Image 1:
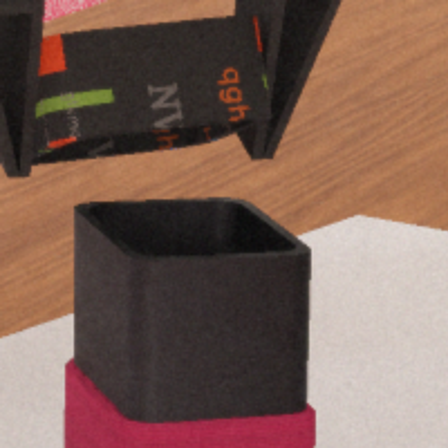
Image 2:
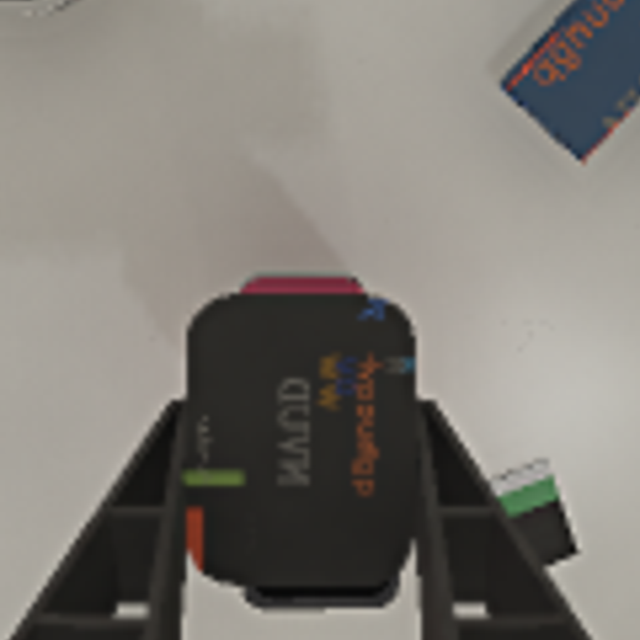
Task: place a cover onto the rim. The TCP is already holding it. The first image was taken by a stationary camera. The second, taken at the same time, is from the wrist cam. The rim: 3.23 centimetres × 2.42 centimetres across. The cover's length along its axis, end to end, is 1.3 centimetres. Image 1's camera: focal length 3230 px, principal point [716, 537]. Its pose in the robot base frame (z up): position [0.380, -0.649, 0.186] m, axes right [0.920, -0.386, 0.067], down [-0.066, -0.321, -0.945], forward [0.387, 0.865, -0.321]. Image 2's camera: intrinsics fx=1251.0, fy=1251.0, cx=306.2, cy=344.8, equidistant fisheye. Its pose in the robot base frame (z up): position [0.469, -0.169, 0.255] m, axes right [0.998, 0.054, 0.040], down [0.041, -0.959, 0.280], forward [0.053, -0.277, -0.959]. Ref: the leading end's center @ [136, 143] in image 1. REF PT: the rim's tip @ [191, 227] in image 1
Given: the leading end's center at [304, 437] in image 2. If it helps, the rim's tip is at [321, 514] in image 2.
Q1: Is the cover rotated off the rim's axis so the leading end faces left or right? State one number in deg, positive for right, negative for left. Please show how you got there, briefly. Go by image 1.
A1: Leading end at [136, 143]
10 mm back along its center line: [124, 68]
If it were straight, that would be at [137, 69]
The difference has a component of 12.8 px left
At about 7.66 px/mm, that's 12.8 / 7.66 = 1.7 mm
Its back end leans asin(1.7 / 10) = 10° that way, so its leading end points right
Answer: 10
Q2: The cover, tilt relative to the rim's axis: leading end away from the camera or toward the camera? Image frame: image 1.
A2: toward
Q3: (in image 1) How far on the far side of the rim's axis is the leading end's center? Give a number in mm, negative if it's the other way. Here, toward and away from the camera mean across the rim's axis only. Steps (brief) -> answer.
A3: Image 1: leading end at [136, 143], rim at [191, 227]
Image 2: leading end at [304, 437], rim at [321, 514]
Let g be the gap along the axis, d the offset away from image 1's camera, and s the offset to the right in image 1
s ≈ -7.2 mm
In image 1 it looks 11.0 mm out along the axis: 0.97 g + 0.24 d = 11.0
In image 2 it looks -11.0 mm out along the axis: 0.41 g - 0.84 d + 0.37 s = -11.0
Solving: g = 7.9 mm, d = 13.8 mm
Answer: 13.8
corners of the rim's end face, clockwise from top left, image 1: [67, 202], [242, 196], [319, 254], [134, 262]
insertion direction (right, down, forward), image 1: [-0.07, 0.94, 0.32]
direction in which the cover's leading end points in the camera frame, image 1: [0.15, 0.99, 0.07]
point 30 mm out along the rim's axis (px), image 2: [333, 609]
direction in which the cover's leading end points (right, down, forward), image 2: [0.04, 0.04, 1.00]
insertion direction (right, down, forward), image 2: [-0.04, -0.28, 0.96]
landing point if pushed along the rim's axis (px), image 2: [302, 418]
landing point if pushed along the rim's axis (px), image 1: [135, 201]
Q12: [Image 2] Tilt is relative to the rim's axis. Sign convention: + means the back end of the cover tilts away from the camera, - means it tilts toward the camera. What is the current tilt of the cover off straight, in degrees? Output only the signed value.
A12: -19
